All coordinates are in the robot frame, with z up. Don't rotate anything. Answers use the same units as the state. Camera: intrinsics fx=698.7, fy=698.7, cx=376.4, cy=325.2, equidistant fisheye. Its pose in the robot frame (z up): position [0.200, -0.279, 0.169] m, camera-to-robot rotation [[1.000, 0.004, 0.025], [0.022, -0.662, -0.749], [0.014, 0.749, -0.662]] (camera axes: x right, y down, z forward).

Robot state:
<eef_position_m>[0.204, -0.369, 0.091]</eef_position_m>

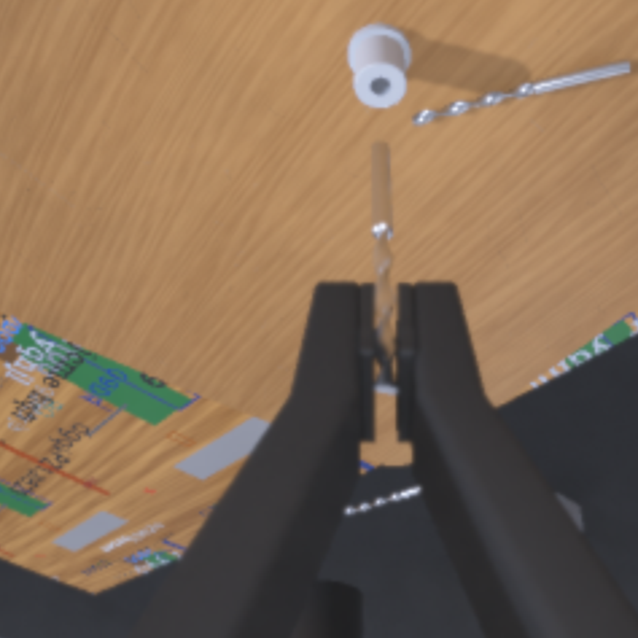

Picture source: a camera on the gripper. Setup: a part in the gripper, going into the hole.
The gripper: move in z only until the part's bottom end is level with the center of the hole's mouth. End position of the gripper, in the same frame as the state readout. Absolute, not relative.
[0.204, -0.369, 0.062]
